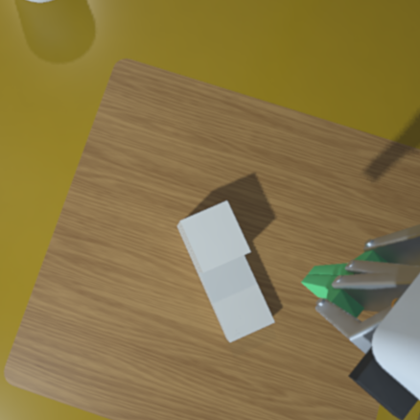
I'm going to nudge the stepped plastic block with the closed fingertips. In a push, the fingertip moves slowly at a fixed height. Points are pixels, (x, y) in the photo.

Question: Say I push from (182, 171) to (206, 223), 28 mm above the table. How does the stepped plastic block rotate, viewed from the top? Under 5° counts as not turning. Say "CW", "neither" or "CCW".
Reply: neither
